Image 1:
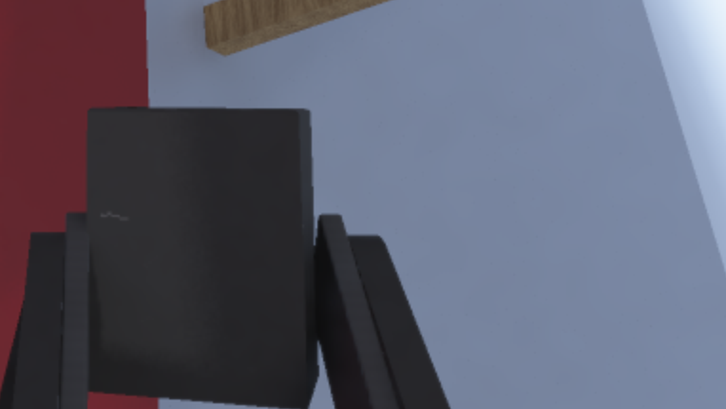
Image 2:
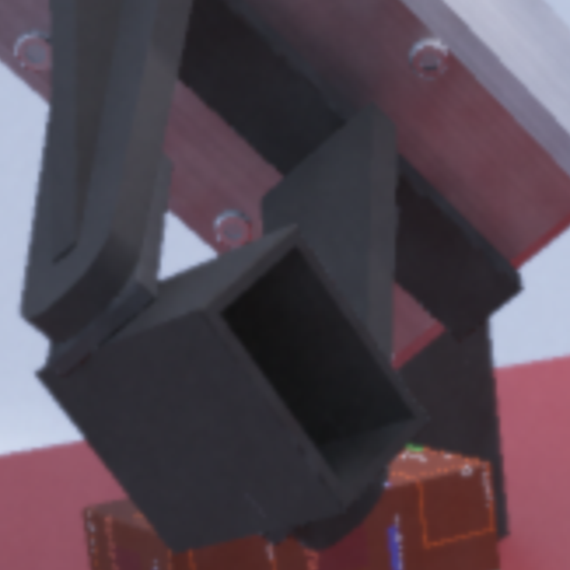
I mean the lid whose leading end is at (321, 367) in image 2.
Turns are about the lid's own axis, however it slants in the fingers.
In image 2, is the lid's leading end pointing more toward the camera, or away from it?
Toward
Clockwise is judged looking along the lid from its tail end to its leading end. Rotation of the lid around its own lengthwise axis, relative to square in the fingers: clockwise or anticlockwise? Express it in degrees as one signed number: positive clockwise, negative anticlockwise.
-16
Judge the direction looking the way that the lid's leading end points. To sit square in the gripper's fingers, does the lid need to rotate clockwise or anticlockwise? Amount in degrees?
Clockwise, 16°
